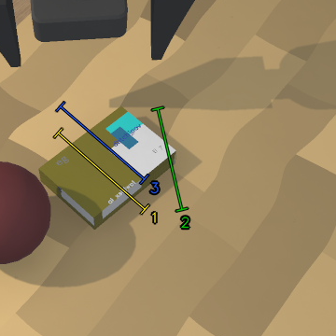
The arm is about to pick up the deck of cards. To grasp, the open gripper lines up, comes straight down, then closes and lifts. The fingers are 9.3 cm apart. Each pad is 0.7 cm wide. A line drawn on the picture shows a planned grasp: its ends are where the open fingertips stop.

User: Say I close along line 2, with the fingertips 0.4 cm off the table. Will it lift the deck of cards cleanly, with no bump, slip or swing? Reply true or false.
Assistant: false
